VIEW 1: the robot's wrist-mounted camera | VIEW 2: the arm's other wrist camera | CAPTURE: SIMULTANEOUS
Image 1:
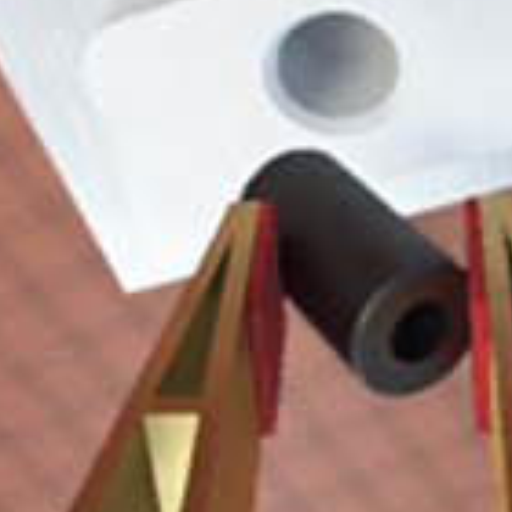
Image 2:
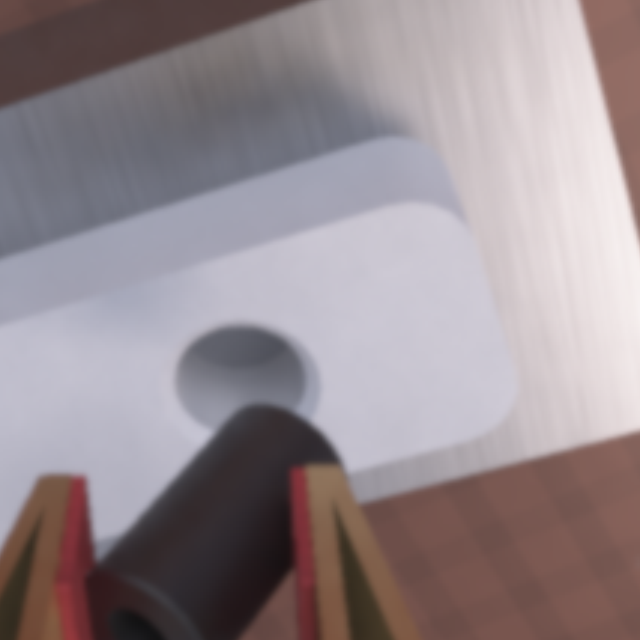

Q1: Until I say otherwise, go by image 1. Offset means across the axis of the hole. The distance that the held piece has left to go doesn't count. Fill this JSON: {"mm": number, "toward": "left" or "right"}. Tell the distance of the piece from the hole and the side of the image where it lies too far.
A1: {"mm": 3.6, "toward": "left"}
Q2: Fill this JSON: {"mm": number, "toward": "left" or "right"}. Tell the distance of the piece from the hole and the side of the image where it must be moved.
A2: {"mm": 3.6, "toward": "right"}
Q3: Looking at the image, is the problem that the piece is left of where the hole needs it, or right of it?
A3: It's left of it.
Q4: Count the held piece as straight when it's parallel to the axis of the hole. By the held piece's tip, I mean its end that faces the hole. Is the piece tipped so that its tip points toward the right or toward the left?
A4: Its tip points toward the left.
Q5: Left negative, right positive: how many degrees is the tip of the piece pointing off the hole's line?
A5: -30°
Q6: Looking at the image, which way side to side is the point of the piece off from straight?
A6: Left
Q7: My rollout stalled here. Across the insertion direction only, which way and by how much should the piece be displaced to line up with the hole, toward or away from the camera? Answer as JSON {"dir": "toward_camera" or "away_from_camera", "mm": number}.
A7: {"dir": "toward_camera", "mm": 5.3}
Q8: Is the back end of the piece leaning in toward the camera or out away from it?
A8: toward
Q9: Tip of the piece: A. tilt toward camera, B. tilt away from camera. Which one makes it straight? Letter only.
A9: A
